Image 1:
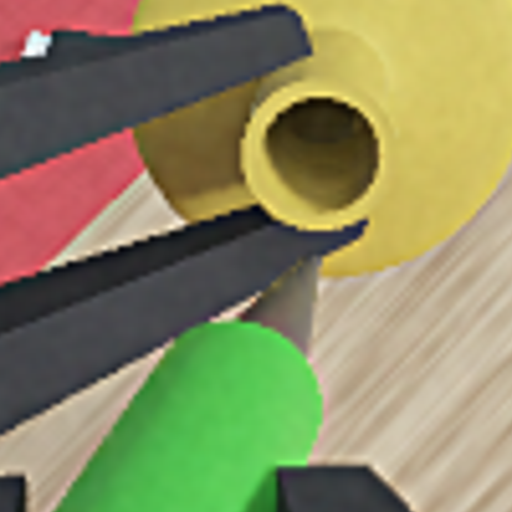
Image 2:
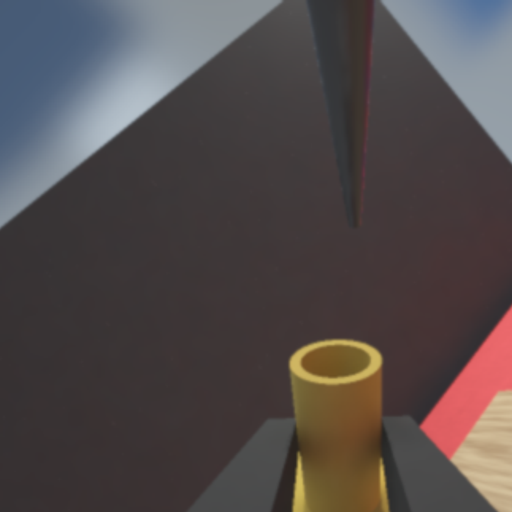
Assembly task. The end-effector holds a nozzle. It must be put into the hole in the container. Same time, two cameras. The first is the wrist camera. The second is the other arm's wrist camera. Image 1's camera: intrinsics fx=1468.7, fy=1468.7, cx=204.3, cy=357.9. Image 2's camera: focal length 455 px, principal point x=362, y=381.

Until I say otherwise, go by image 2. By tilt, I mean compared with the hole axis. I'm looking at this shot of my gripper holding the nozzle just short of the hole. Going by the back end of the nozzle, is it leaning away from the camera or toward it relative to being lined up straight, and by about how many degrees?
Toward the camera, 8°
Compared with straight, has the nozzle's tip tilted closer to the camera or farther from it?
Farther from the camera.
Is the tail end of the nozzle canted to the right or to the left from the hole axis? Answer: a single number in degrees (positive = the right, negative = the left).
-2
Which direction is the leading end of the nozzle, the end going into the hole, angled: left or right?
right
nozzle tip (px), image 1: x=311, y=263
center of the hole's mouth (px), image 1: x=319, y=156
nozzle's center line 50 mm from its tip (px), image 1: x=209, y=453
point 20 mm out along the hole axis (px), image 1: x=316, y=198
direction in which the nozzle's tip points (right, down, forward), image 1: [0.23, -0.37, 0.90]
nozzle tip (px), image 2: x=354, y=225
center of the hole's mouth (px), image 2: x=335, y=360
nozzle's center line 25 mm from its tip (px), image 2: x=344, y=58
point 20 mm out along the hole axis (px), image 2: x=331, y=269
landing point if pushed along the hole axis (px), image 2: x=358, y=363
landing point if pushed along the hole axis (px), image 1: x=316, y=194
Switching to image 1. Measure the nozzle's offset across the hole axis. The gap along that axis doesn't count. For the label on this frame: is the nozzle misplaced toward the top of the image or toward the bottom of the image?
Bottom
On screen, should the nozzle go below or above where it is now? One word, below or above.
above
